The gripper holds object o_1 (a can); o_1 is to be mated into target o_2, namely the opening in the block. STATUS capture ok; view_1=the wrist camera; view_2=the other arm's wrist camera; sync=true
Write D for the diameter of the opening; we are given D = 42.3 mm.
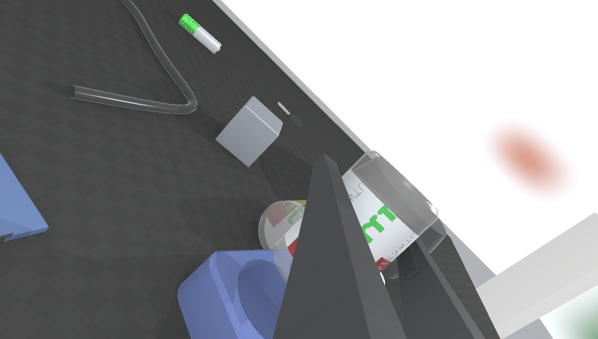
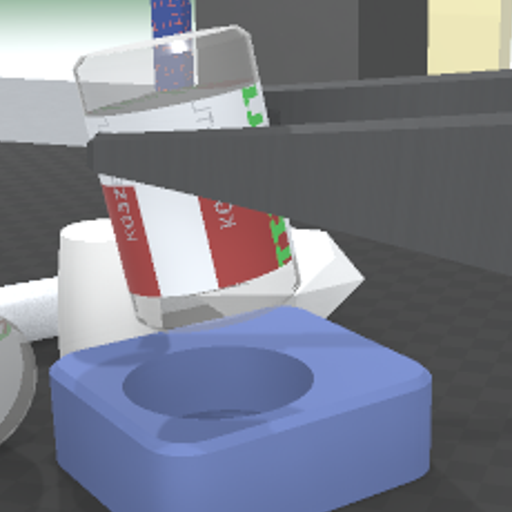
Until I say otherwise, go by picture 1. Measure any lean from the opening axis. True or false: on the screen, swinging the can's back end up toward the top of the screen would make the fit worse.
True
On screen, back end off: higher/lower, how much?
Higher, 5.0°
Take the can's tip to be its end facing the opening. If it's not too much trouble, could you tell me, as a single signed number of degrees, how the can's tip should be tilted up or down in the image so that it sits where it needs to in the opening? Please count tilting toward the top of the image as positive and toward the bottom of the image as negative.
+5.0°
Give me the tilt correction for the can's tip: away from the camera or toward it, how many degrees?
Away from the camera, 9.8°
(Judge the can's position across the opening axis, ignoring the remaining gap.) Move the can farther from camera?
Yes
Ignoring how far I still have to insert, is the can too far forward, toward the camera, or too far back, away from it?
It's too far forward.
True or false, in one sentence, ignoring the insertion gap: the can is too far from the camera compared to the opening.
False, it is not too far from the camera.
